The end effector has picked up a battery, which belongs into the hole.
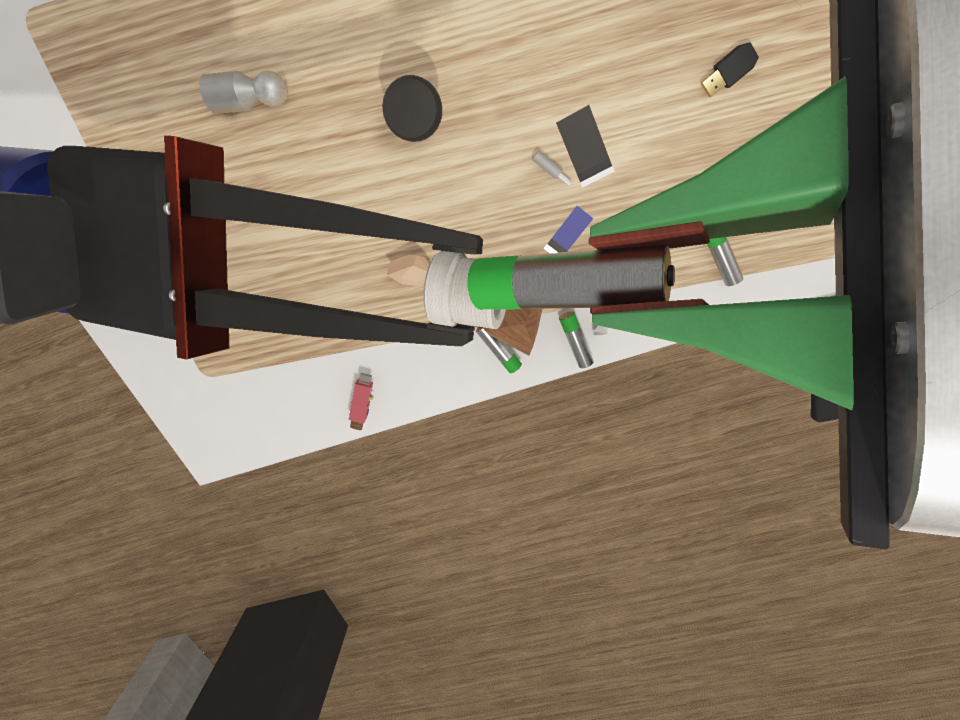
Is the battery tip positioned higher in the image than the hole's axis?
Yes
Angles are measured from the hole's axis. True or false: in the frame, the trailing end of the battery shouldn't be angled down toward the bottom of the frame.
False
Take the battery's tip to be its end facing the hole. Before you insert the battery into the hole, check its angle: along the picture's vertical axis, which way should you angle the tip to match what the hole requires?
Up
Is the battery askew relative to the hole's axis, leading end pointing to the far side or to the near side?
Far side
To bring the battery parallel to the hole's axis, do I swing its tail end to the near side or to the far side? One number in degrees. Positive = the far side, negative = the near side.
12
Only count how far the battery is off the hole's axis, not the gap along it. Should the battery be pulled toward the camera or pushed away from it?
pushed
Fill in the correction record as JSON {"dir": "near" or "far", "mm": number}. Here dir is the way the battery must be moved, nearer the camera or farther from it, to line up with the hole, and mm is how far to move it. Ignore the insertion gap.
{"dir": "far", "mm": 33.9}
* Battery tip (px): (479, 284)
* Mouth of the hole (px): (500, 296)
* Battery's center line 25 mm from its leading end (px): (564, 280)
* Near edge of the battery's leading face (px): (466, 283)
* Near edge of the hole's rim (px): (495, 295)
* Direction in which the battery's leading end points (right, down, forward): [-0.88, -0.03, 0.47]
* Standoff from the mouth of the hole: 1.7 mm
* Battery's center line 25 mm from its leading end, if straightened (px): (567, 296)
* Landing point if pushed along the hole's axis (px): (473, 283)
